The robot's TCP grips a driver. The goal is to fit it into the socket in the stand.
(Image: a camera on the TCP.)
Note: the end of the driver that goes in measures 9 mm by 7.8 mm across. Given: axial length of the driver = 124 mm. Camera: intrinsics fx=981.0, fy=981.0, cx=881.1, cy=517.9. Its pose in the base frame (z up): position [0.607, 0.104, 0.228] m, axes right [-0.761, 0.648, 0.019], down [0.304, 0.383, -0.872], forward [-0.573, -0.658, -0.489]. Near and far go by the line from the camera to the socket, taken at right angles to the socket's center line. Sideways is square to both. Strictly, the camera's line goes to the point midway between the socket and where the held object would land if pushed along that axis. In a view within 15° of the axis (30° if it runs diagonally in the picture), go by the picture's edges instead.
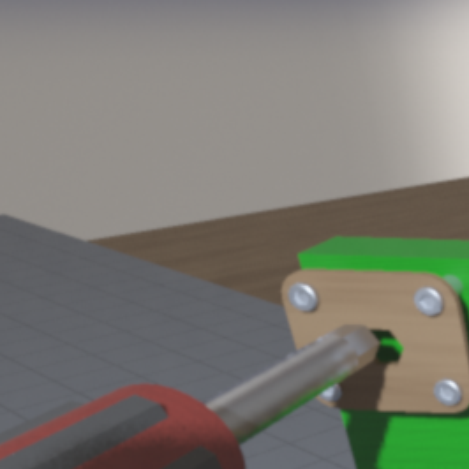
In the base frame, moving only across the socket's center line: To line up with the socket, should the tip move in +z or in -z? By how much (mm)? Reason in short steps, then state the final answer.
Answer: Move down in the image ≈ 3.5 mm, along [-0.39, 0.36, -0.85]
Move away from the camera ≈ 1.9 mm, along [0.62, -0.58, -0.53]
z: 3.5 × -0.85 + 1.9 × -0.53 = -4.0 mm
Final answer: 4.0 mm -z
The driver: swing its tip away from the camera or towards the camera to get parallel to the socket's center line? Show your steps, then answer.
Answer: If it were straight, the driver would be seen about 35° from end-on
It's seen about 33° from end-on
Its rear end leans 35 - 33 = 2° towards the camera, so its tip points away from the camera
Final answer: towards
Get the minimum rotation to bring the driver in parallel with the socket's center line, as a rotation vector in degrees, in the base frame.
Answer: [-2, 2, -1]
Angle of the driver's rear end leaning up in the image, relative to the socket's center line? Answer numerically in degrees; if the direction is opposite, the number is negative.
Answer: 1
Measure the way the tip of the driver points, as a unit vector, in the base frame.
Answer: [-0.66, -0.75, -0.04]
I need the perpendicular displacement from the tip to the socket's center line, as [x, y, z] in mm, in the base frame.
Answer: [-0.1, 0.1, -4.0]
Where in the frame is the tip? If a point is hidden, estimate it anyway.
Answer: x=360, y=341
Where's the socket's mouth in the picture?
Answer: x=382, y=347
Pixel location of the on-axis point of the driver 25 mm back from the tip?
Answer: x=295, y=379
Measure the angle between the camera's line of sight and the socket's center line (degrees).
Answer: 34
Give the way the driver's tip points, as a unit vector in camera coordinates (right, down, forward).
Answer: [0.02, -0.45, 0.89]
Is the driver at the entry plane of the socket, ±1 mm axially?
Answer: no
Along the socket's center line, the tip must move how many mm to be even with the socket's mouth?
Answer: 7.8 mm
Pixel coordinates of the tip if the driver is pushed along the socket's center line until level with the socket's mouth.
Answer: x=377, y=330
